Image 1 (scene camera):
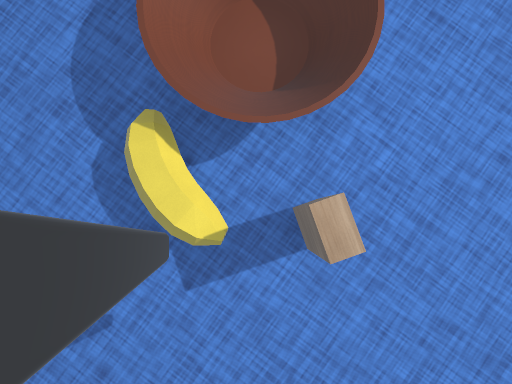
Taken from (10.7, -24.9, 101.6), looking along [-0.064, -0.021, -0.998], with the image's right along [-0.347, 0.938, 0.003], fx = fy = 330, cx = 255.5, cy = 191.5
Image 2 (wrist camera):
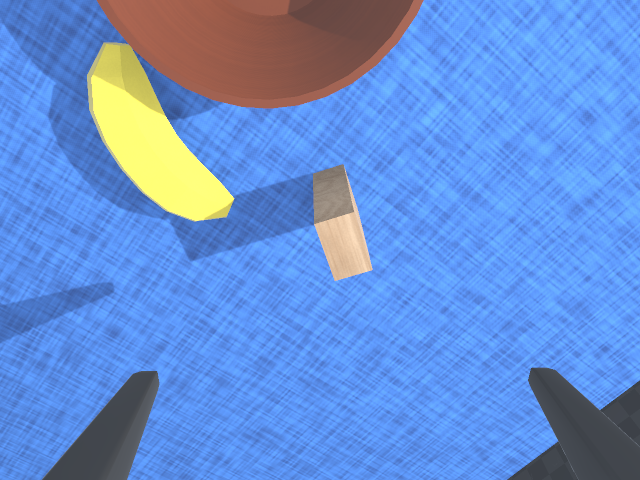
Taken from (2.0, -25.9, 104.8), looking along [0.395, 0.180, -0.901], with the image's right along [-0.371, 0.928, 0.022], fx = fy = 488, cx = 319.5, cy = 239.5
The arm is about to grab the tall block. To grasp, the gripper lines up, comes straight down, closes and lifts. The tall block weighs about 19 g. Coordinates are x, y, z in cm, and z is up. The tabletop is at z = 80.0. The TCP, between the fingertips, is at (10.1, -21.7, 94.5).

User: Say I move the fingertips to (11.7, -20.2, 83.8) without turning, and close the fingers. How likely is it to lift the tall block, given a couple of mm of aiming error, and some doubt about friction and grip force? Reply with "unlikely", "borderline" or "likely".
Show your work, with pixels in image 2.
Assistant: Open fingertips: (241, 257) and (448, 256)
Their height above the table: 3.8 cm
Way in: clear.
The fingers overlap it by 2.8 cm from their tips.
They meet a corner or a slope.
That's too steep for friction to hold.
Answer: unlikely

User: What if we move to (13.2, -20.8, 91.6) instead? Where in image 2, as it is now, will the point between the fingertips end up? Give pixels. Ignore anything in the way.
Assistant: (330, 390)

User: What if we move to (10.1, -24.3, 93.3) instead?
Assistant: (258, 322)

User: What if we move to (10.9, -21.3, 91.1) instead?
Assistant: (338, 327)

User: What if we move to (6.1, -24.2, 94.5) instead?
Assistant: (313, 219)

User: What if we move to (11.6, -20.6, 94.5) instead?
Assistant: (360, 423)

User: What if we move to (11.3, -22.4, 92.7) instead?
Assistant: (306, 356)

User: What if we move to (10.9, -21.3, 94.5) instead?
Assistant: (348, 398)
